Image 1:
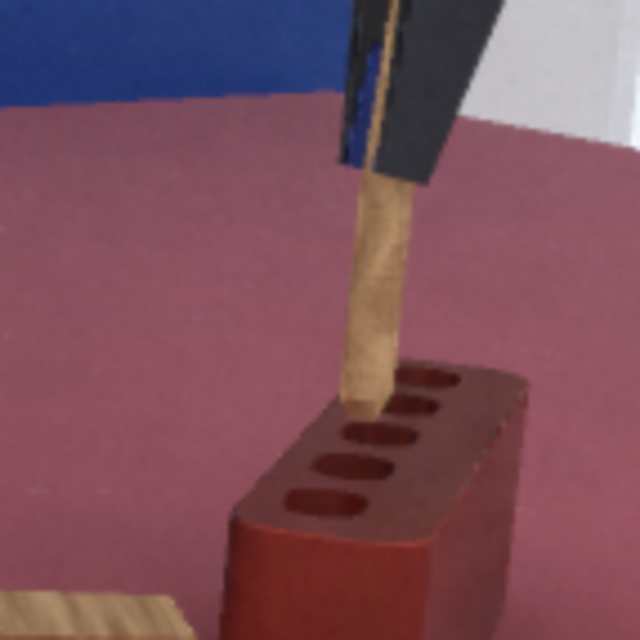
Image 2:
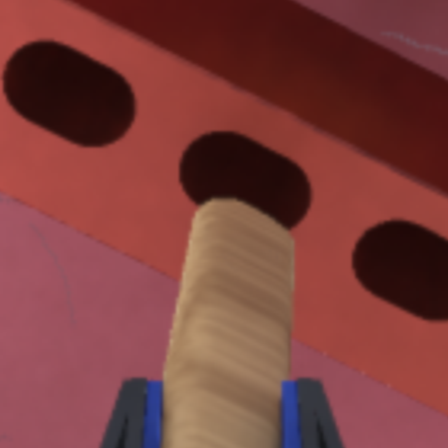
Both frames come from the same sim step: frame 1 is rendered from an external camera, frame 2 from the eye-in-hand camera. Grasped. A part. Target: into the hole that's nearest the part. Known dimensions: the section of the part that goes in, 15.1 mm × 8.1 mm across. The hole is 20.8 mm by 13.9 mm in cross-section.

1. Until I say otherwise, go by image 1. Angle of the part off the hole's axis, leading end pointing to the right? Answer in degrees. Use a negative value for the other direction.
0.1

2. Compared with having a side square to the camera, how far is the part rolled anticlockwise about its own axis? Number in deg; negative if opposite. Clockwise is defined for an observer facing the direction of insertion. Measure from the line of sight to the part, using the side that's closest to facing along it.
-7.8

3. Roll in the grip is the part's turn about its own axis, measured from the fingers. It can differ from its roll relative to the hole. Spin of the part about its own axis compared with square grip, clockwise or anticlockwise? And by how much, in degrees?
clockwise, 27.3 deg

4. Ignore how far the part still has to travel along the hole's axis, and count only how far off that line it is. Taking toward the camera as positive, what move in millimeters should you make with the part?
1.0 mm

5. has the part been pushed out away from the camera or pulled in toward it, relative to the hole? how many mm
pushed out away from the camera, 1.0 mm
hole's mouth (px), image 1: (353, 466)
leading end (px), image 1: (363, 414)
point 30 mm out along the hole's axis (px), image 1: (371, 296)
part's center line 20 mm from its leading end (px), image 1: (375, 300)
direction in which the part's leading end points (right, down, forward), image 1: [-0.12, 0.97, 0.22]
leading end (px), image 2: (245, 222)
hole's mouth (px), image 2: (245, 183)
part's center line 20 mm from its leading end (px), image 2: (236, 303)
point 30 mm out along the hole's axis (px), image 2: (231, 299)
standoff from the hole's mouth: 9.2 mm
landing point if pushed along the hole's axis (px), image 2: (249, 190)
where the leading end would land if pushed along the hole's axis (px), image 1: (358, 466)
